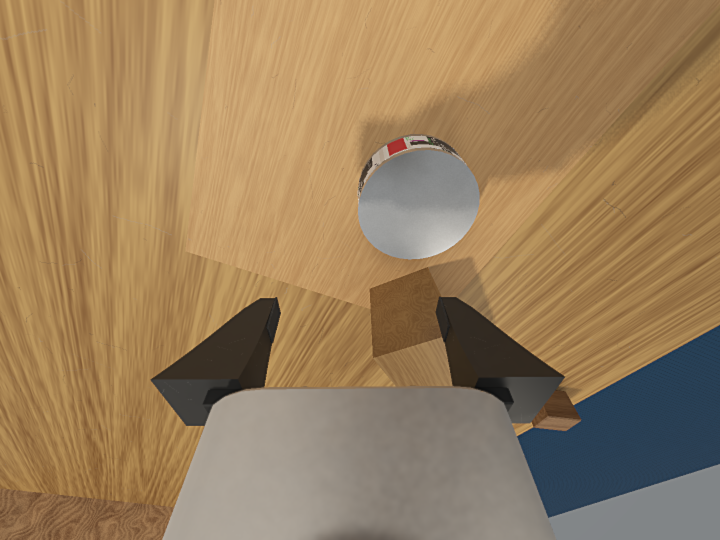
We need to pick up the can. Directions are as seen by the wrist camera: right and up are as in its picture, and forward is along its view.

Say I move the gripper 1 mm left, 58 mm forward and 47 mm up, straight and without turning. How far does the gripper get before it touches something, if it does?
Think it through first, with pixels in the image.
Path of the gripper's tip: (358, 304) to (357, 226)
Height above the table: 122 mm to 48 mm
Nothing is in the way.
Answer: All the way

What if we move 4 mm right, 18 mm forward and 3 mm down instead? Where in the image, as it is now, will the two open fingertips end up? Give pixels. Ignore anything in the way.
(295, 307) and (435, 306)

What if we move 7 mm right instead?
(293, 305) and (451, 304)
